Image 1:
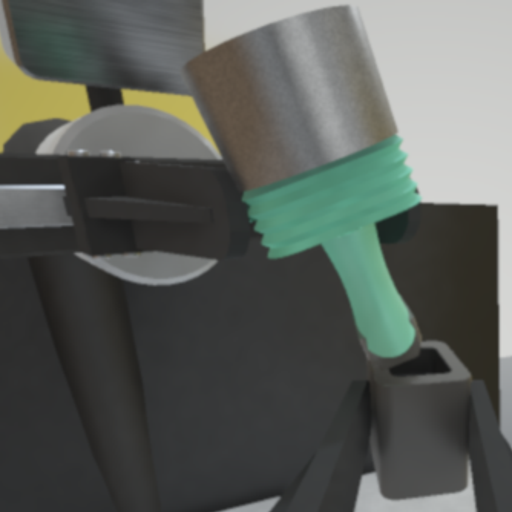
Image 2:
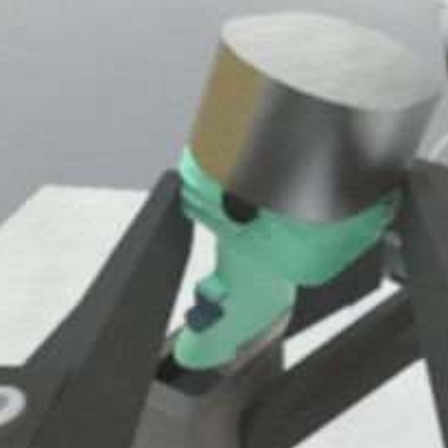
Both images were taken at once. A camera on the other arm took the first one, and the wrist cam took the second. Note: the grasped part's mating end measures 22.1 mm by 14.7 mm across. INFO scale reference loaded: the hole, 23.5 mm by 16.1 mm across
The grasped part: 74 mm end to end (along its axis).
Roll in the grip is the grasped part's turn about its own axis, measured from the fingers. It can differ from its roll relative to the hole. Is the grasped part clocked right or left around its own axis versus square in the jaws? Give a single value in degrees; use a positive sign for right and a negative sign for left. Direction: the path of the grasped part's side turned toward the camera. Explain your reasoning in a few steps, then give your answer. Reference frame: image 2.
Across its tip, its midline runs from (211, 332) to (248, 360)
Square in the fingers, that would run from (206, 339) to (252, 352)
So it's rolled about 31° left
Answer: -31
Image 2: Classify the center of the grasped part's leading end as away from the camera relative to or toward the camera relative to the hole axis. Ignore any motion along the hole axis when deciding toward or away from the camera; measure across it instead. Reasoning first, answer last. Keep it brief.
Image 2: tip at (229, 346), hole at (204, 357)
Image 1: tip at (395, 351), hole at (415, 360)
Let g be the gap along the axis, d the offset away from image 2's camera, and s the offset to the right in image 2
s ≈ 5.9 mm
In image 2 it looks 1.8 mm out along the axis: 0.81 g + 0.59 d - 0.01 s = 1.8
In image 1 it looks 2.7 mm out along the axis: 0.95 g - 0.21 d - 0.25 s = 2.7
Solving: g = 3.9 mm, d = -2.2 mm
Answer: Toward
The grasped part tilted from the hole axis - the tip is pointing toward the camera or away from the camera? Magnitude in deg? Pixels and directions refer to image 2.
Away, 9°
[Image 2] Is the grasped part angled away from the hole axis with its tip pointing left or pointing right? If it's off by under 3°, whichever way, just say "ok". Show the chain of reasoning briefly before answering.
Tip at (229, 346)
50 mm back along its center line: (300, 161)
If it were straight, that would be at (219, 139)
The difference has a component of 77.5 px right
At about 4.95 px/mm, that's 77.5 / 4.95 = 15.7 mm
Its rear end leans asin(15.7 / 50) = 18° that way, so its tip points left
Answer: Left
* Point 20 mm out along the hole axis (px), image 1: (414, 291)
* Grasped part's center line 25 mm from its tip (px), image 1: (361, 267)
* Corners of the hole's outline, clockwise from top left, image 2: (142, 373), (208, 321), (262, 341), (199, 399)
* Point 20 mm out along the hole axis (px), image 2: (199, 281)
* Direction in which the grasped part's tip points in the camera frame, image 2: [-0.32, 0.86, 0.40]
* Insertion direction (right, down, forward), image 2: [0.01, 0.94, 0.33]
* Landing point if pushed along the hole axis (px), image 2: (230, 360)
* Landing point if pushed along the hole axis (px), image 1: (395, 364)
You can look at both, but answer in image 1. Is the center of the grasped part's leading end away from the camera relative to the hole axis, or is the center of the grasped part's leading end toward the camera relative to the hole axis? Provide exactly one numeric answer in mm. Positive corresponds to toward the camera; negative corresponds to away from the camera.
3.0
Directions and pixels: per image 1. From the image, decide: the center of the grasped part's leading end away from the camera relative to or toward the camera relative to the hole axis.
Toward
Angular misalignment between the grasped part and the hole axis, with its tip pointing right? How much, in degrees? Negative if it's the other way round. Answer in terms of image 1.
18
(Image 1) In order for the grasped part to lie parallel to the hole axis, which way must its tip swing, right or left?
Left
